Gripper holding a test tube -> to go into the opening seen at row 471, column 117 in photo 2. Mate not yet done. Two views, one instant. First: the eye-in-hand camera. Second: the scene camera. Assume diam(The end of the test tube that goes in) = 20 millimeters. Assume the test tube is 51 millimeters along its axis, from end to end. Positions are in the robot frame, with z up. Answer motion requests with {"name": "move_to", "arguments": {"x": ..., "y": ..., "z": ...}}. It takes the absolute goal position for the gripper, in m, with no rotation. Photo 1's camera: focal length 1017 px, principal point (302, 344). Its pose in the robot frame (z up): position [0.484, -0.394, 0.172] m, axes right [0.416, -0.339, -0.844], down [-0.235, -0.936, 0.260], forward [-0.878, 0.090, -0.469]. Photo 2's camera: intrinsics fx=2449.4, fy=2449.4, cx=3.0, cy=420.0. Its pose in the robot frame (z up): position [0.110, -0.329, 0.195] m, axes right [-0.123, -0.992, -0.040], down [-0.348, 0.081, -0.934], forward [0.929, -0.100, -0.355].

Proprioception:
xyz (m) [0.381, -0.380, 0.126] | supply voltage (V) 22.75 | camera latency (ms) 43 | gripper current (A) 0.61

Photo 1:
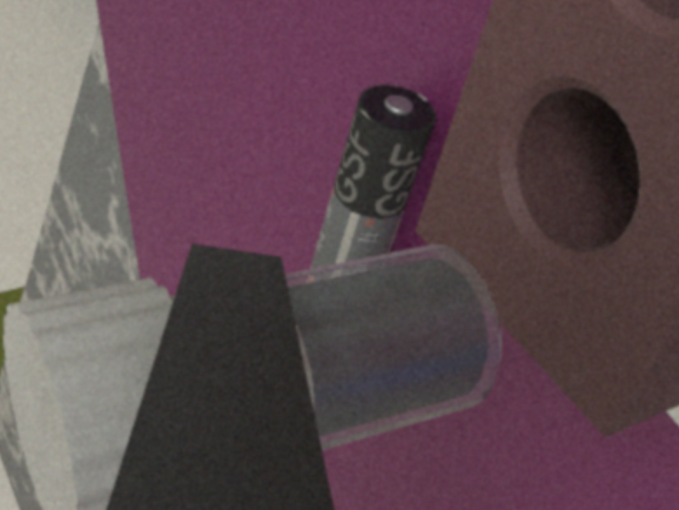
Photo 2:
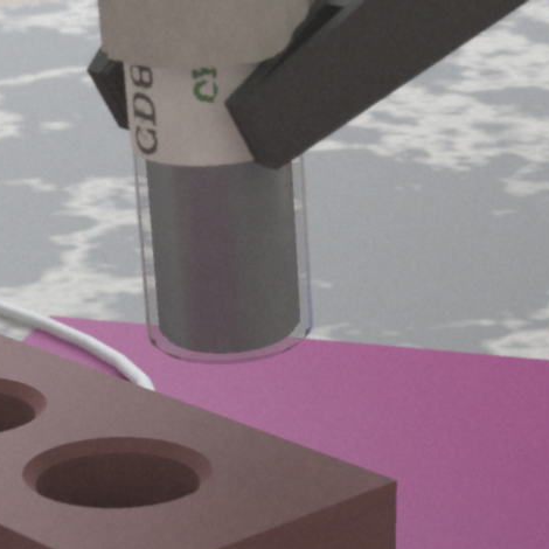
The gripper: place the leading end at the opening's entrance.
{"name": "move_to", "arguments": {"x": 0.388, "y": -0.367, "z": 0.107}}
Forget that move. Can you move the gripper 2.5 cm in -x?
{"name": "move_to", "arguments": {"x": 0.356, "y": -0.380, "z": 0.126}}
